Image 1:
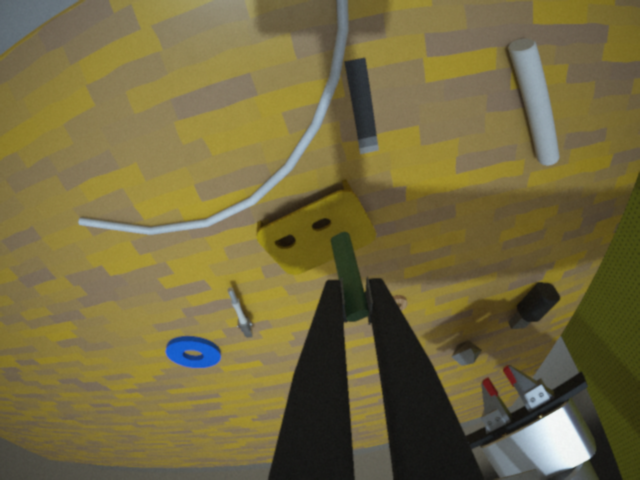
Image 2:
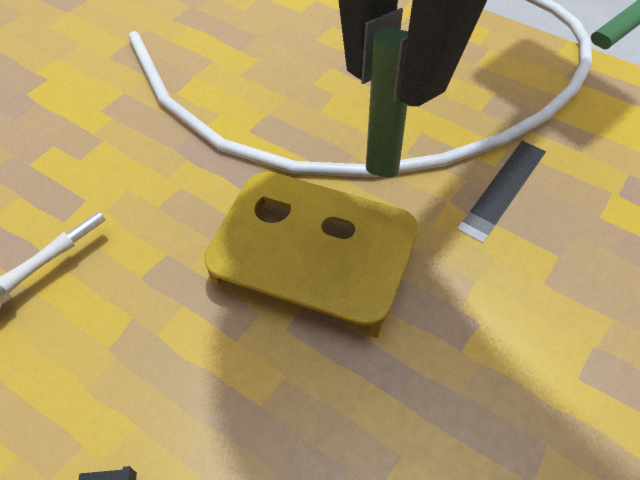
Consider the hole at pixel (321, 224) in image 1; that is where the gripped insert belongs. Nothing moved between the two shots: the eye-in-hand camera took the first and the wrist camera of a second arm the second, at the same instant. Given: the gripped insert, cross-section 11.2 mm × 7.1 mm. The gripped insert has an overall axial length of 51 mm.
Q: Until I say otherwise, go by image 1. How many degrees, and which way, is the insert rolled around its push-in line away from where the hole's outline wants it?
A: 4° counterclockwise.
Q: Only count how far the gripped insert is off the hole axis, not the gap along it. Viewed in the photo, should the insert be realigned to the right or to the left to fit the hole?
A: Left
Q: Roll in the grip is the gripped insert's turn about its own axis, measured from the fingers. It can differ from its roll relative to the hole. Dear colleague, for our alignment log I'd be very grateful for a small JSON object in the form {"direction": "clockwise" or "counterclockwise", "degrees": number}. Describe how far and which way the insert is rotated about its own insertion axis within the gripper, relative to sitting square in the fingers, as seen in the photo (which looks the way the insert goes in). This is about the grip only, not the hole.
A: {"direction": "counterclockwise", "degrees": 30}
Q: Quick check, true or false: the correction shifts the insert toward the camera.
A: False
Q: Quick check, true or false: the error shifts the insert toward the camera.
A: True
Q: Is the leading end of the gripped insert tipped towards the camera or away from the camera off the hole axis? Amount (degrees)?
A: 0 degrees
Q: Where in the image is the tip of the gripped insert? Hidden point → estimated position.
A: (340, 238)
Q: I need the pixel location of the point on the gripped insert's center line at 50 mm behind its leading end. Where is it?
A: (357, 314)
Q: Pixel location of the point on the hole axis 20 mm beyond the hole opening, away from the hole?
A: (325, 247)
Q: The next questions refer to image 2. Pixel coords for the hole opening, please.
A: (338, 227)
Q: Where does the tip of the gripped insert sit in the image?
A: (382, 168)
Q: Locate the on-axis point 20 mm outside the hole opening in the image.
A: (338, 193)
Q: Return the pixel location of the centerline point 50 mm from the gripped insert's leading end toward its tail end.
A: (394, 41)
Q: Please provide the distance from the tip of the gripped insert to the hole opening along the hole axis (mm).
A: 27.5 mm
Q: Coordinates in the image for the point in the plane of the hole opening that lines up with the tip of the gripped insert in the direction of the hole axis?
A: (377, 217)
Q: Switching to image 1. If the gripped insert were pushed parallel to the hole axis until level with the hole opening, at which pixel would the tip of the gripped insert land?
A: (332, 206)
